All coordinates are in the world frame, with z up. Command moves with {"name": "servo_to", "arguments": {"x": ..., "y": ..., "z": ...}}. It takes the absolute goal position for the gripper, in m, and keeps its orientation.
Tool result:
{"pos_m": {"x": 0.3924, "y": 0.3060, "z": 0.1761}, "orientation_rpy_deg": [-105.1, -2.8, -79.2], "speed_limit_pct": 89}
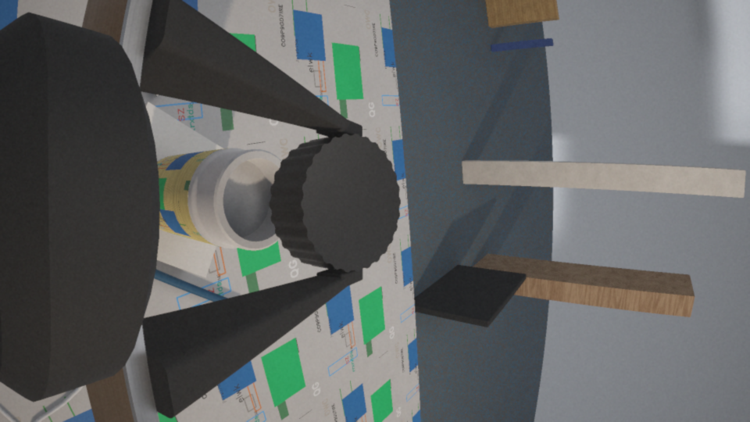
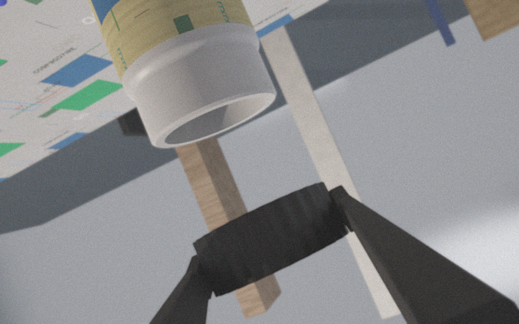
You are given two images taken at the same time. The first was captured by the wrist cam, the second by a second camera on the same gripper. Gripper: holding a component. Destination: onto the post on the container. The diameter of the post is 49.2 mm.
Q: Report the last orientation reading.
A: [-105.1, -2.8, -79.2]
